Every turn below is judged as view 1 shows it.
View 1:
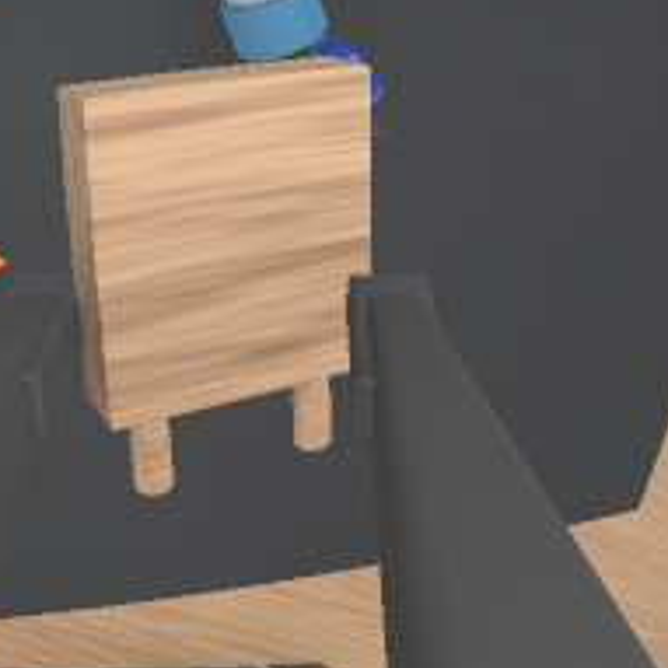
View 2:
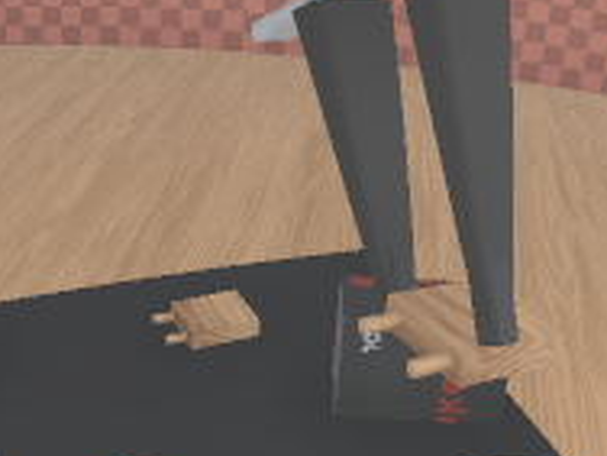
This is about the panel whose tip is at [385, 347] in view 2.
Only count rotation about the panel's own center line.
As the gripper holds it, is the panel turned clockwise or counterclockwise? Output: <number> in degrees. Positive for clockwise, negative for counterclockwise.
-29

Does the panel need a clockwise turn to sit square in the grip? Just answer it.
Yes
